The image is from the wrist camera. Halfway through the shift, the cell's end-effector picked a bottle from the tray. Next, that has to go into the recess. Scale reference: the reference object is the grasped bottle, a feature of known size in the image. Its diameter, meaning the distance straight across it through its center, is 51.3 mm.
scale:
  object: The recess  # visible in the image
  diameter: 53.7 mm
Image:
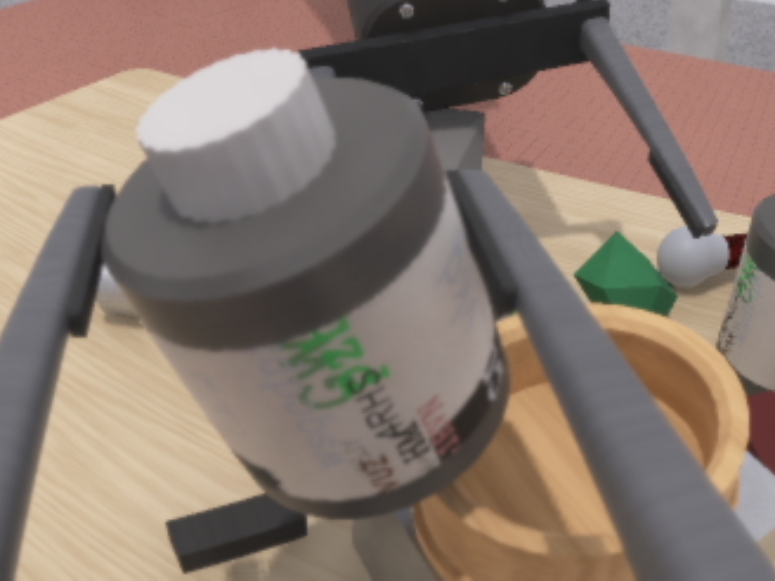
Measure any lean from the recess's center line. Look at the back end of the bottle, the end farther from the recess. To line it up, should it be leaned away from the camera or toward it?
Away

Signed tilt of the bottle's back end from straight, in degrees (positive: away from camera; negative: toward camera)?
-4°

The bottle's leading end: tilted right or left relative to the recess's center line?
right

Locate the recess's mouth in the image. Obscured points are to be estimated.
[582, 413]

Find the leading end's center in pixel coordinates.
[374, 407]

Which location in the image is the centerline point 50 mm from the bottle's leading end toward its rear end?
[270, 203]

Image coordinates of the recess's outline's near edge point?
[599, 527]

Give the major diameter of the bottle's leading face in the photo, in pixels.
257 px

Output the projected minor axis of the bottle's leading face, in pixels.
184 px

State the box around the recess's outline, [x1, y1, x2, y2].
[443, 320, 720, 528]

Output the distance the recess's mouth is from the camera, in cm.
15.9 cm

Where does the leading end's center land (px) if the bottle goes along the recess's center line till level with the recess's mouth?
[379, 436]

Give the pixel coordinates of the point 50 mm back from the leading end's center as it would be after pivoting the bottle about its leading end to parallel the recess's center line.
[337, 182]
